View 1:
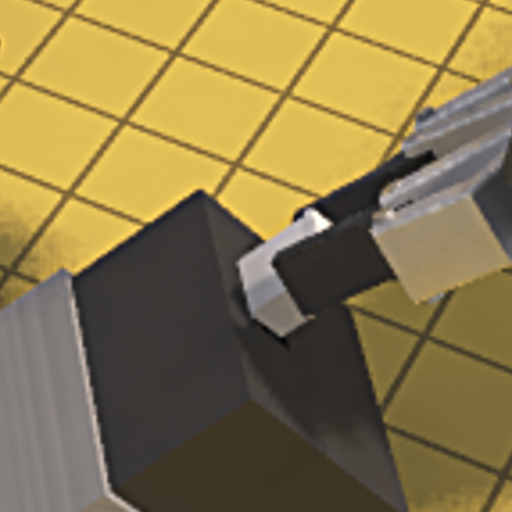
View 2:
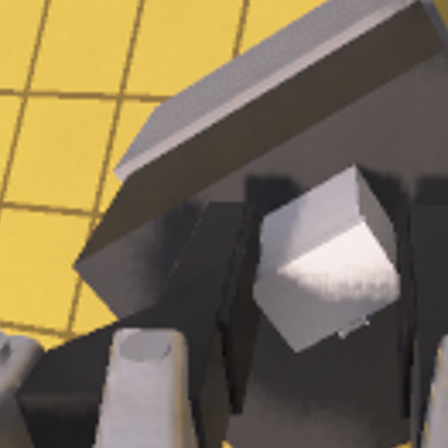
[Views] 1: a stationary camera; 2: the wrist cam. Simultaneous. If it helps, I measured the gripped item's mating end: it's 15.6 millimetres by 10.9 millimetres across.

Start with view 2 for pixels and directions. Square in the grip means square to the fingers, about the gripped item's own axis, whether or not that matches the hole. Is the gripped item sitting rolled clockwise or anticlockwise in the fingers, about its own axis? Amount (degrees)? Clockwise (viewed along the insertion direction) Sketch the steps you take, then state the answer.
Across its leading end, its midline runs from [284, 245] to [374, 194]
Square in the fingers, that would run from [275, 220] to [381, 220]
So it's rolled about 31° anticlockwise
So: 31 deg anticlockwise

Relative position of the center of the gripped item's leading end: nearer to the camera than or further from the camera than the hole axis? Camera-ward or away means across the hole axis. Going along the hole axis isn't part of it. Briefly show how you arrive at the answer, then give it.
View 2: leading end at [328, 220], hole at [332, 240]
View 1: leading end at [258, 299], hole at [267, 310]
Let g be the gap along the axis, d the offset away from view 2's camera, and s the offset to the right in view 2
s ≈ -0.6 mm
In view 2 it looks -2.9 mm out along the axis: 0.43 g + 0.9 d + 0.01 s = -2.9
In view 1 it looks -0.3 mm out along the axis: 0.94 g + 0.07 d + 0.33 s = -0.3
Solving: g = 0.1 mm, d = -3.3 mm
So: nearer

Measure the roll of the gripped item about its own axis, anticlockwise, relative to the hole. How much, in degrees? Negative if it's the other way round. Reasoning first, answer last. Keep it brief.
Across its leading end, its midline runs from [284, 245] to [374, 194]
Matched to the hole, that would run from [284, 245] to [374, 195]
So it's rolled about 1° anticlockwise
So: +1
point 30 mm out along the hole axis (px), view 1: [376, 237]
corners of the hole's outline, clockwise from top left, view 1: [244, 271], [276, 297], [290, 350], [257, 325]
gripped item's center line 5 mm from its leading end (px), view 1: [276, 287]
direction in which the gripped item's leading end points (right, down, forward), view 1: [-0.75, 0.57, 0.33]
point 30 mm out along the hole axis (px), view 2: [333, 351]
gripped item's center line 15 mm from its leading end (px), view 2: [328, 267]
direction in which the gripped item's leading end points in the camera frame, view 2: [-0.05, -0.53, 0.85]
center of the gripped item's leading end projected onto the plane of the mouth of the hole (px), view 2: [328, 220]
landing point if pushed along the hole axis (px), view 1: [257, 300]

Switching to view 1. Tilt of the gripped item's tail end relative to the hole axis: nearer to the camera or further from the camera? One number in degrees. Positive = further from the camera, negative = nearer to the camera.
0
